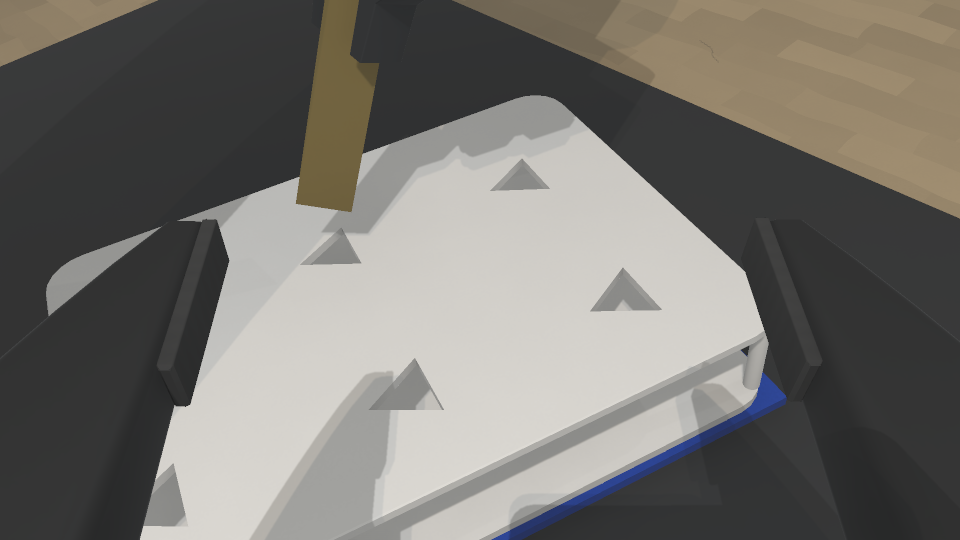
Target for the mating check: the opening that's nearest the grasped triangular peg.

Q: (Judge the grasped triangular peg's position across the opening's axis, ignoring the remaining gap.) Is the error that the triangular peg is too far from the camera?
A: No
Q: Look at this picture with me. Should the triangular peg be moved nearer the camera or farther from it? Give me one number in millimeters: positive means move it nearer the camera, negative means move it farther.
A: -1.2 mm
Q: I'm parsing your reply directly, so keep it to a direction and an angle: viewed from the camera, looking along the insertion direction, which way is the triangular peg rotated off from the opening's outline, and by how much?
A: counterclockwise 11°
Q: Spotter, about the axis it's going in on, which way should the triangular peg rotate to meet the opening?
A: Clockwise
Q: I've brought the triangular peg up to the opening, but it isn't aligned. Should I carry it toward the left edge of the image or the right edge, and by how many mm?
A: The left edge, 1.9 mm
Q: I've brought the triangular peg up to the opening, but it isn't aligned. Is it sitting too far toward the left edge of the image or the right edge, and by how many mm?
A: The right edge, 1.9 mm
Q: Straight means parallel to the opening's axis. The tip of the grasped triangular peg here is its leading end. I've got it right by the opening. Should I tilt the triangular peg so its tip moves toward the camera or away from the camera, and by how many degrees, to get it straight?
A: Tip away from the camera, 4°
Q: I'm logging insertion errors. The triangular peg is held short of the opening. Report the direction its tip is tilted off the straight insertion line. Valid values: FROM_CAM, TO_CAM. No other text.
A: TO_CAM
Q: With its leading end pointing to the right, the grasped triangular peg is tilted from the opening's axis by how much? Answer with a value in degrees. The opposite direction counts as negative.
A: -22
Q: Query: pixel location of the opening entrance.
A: [334, 251]
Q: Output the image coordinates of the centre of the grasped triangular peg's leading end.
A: [324, 200]
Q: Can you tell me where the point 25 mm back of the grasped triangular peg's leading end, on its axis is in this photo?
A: [336, 125]
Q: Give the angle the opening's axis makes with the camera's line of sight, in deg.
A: 50
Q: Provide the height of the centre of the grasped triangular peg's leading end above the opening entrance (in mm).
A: 21.7
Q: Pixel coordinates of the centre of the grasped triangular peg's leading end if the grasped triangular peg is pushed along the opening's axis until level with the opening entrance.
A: [340, 252]
